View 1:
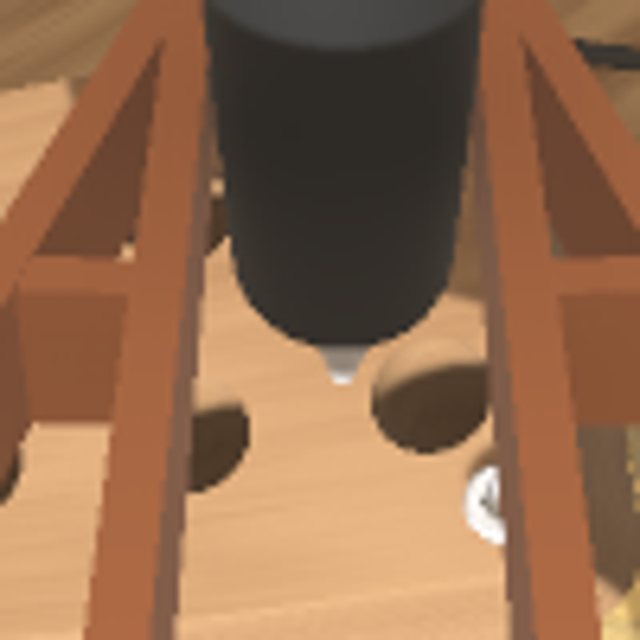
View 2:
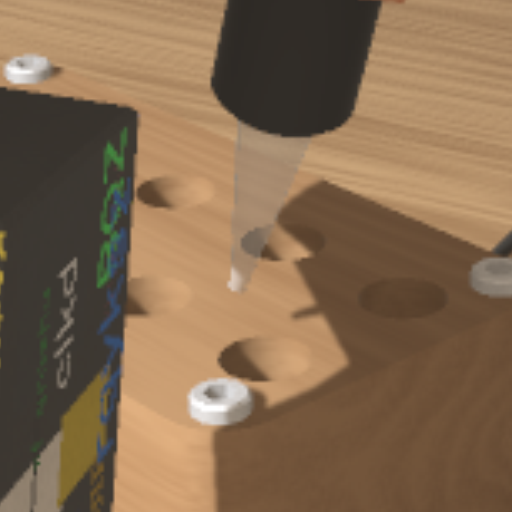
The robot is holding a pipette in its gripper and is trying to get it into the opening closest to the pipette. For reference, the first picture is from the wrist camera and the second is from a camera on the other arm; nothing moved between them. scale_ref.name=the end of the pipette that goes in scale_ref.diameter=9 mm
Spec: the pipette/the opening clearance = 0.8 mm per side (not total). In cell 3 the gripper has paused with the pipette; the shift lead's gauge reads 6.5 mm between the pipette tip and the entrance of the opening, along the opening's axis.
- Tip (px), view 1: (342, 374)
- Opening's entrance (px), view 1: (431, 393)
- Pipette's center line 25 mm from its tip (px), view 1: (342, 259)
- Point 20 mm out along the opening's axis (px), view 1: (357, 323)
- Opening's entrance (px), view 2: (265, 358)
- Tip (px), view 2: (237, 287)
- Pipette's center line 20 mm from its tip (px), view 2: (270, 144)
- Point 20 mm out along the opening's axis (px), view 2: (260, 192)
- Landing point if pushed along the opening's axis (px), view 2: (239, 339)
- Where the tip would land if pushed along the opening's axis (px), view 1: (367, 395)

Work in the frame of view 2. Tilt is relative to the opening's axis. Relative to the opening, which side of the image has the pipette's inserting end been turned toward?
Left

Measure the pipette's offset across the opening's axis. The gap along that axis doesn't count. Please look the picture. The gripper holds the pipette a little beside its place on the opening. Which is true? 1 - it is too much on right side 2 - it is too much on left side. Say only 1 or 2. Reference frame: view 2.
2

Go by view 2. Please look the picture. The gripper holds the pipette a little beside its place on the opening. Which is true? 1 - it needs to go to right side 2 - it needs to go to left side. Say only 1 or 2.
1

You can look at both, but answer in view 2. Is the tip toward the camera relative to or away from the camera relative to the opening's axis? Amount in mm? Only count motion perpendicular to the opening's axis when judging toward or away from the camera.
4.8 mm away

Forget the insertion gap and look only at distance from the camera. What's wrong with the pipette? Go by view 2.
Too far from the camera.

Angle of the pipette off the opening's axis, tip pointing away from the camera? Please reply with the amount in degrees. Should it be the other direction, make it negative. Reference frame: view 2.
14

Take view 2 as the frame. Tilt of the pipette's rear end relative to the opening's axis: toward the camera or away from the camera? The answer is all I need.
Toward
